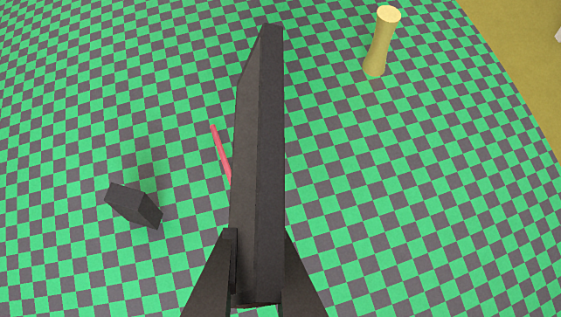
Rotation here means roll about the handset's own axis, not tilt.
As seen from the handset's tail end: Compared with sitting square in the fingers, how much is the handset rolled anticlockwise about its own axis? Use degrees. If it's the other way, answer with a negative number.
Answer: -16
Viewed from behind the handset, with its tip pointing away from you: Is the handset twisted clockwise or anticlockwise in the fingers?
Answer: Clockwise
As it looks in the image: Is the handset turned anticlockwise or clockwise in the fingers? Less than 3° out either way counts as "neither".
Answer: Clockwise
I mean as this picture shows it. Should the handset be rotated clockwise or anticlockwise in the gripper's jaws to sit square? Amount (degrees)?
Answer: 16° anticlockwise
